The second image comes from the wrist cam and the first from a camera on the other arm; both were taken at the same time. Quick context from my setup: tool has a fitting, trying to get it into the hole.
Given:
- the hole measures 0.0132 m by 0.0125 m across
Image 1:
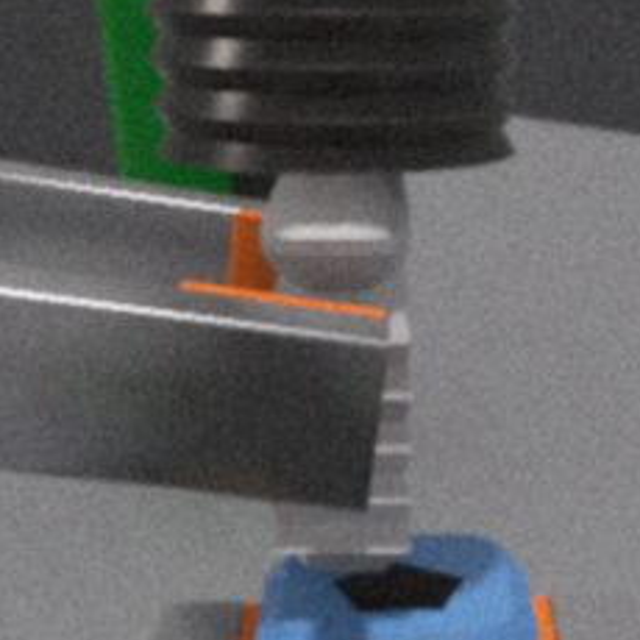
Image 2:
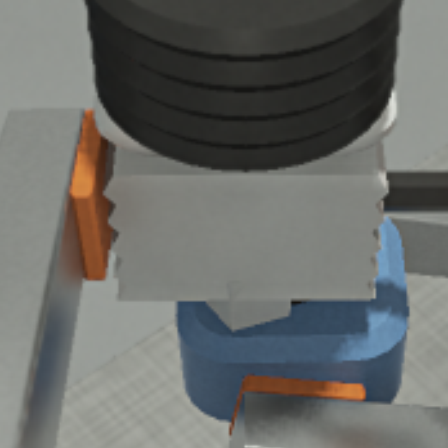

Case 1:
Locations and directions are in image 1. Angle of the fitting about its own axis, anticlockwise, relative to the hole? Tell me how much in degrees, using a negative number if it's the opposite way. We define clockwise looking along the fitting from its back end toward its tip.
0
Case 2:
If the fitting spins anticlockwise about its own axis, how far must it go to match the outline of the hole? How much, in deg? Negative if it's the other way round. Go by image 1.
0
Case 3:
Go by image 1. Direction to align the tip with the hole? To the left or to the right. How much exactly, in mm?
5.0 mm right
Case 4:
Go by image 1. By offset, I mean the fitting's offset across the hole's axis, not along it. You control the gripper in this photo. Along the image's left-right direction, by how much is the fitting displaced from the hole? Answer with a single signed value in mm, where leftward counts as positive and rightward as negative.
+5.0 mm
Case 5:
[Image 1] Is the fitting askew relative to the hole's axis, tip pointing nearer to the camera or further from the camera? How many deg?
1 degree further
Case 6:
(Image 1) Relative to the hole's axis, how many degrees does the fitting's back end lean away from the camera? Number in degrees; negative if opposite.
-1
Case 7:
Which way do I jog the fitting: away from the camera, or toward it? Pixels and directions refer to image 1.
toward
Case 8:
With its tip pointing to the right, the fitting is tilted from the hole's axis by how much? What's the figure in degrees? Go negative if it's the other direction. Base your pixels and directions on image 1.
-1
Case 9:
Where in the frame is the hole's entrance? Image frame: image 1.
(398, 588)
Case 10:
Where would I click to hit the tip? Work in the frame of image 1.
(347, 552)
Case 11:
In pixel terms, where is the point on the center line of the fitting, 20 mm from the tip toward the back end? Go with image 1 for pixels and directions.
(342, 353)
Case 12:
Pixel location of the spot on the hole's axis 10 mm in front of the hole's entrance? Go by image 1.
(396, 488)
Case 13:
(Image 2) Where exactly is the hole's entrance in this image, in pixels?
(307, 265)
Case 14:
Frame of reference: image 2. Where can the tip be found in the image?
(247, 294)
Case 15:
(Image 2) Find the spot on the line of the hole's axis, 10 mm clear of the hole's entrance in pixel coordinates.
(308, 214)
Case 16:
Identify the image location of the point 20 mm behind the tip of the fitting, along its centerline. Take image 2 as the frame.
(246, 183)
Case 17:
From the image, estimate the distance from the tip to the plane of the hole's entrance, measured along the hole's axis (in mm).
0.8
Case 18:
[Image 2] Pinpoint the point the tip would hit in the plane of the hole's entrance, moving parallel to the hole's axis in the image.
(247, 297)
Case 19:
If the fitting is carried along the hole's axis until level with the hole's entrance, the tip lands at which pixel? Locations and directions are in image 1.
(347, 559)
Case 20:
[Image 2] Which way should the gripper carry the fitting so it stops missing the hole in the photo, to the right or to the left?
It should carry it to the right.
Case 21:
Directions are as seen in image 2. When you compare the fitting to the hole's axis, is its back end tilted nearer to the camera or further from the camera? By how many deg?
1 degree further
